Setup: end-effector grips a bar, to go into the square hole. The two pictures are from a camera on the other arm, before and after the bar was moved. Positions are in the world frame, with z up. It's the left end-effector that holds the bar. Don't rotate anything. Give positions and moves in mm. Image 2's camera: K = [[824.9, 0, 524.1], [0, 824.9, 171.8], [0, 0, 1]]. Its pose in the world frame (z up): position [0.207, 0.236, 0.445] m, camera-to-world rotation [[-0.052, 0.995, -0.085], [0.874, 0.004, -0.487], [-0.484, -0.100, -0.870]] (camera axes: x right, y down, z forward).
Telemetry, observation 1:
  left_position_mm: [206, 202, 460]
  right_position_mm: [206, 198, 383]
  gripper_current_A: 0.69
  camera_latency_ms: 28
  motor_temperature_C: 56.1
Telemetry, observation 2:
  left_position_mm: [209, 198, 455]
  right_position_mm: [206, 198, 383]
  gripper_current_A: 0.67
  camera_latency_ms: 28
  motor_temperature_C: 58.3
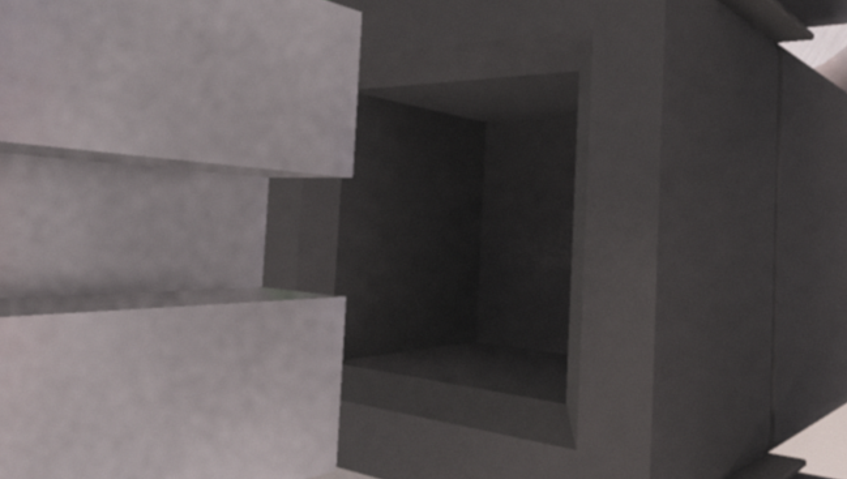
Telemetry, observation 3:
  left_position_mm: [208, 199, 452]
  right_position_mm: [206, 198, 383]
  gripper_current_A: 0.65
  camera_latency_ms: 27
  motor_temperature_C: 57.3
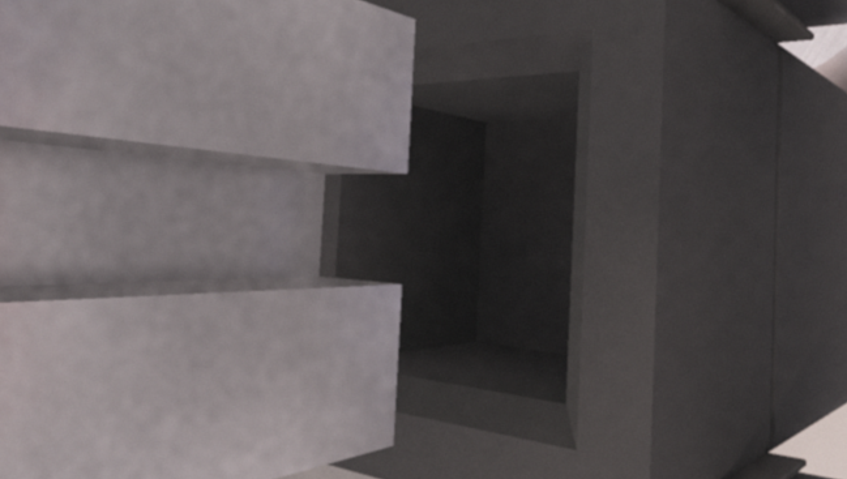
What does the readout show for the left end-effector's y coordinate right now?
199
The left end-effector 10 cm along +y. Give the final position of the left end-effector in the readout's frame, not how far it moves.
[208, 299, 452]
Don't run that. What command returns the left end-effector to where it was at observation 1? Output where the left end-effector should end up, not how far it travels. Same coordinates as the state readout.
[206, 202, 460]
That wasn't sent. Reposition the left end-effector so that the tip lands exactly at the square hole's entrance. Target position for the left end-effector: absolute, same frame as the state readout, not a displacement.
[208, 200, 439]
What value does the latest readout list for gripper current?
0.65 A
